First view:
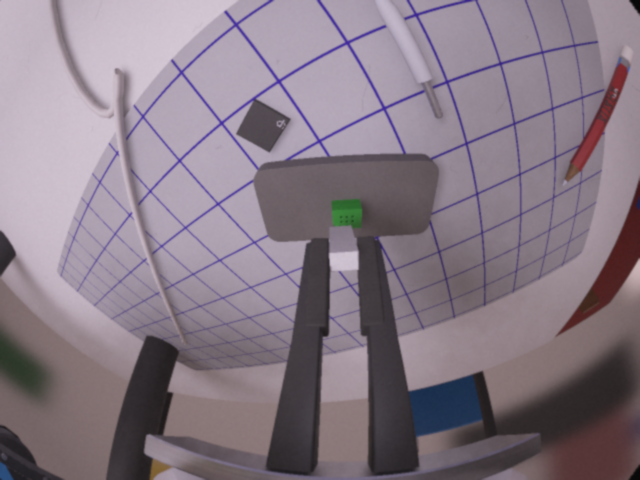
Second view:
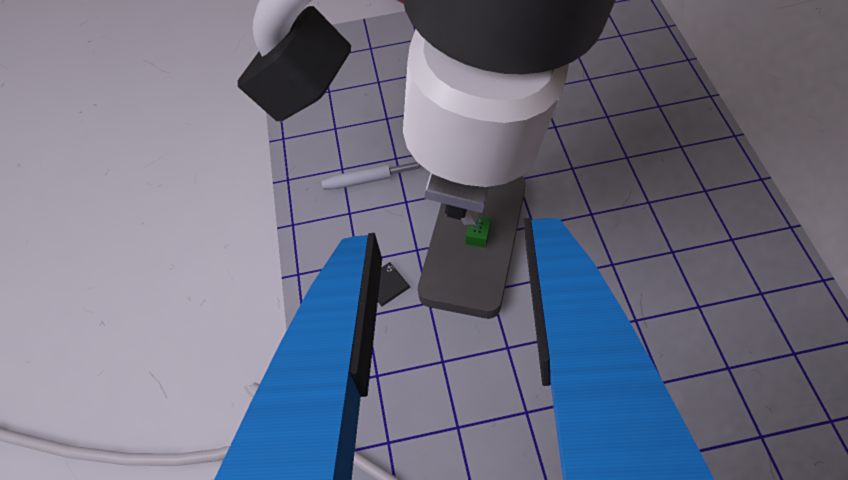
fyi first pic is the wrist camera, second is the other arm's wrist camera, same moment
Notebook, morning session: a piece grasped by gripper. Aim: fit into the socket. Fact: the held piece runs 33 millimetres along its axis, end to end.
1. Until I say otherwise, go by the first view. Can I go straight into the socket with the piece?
Not yet. Swing the piece's tail end 21° further from the camera, pivoting on its leading end. Move the piece 3.5 mm to the right and 0.7 mm further from the camera. Then push it straight in.
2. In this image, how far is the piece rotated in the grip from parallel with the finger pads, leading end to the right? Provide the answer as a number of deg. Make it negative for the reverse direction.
-2
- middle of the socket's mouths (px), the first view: (347, 219)
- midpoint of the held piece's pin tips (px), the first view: (339, 228)
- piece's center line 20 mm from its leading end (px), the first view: (342, 245)
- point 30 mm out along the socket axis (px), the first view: (352, 269)
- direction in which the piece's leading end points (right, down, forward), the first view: [0.06, -0.34, 0.94]
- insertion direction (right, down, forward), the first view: [0.03, -0.65, 0.76]
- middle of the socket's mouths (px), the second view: (478, 227)
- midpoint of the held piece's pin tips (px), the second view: (476, 225)
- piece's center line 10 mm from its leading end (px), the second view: (469, 213)
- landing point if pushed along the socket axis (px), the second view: (476, 232)
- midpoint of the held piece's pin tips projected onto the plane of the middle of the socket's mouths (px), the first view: (339, 218)
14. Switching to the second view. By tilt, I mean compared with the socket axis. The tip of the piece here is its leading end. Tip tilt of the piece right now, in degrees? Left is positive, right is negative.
-20°
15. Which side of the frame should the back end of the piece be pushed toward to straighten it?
Right
